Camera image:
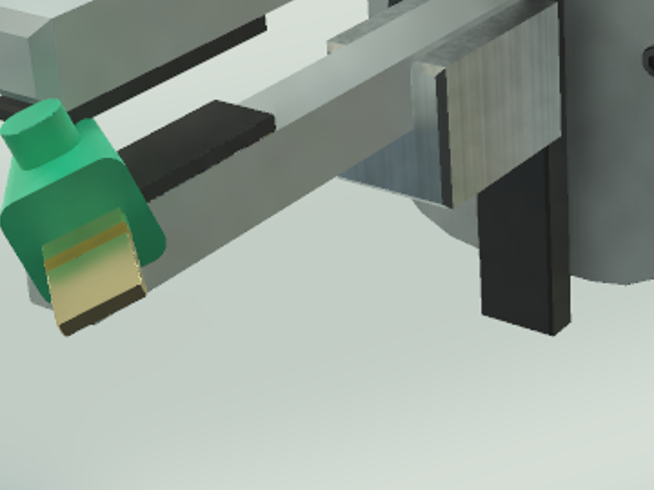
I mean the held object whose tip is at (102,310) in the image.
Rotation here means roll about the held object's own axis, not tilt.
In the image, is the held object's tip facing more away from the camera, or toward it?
toward
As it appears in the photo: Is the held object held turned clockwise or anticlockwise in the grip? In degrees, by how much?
20° anticlockwise
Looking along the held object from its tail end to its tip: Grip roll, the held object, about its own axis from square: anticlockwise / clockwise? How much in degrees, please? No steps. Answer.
20° clockwise
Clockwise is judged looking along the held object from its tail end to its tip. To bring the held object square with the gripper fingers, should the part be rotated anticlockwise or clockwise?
anticlockwise
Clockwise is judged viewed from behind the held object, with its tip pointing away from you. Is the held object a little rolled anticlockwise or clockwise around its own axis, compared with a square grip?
clockwise
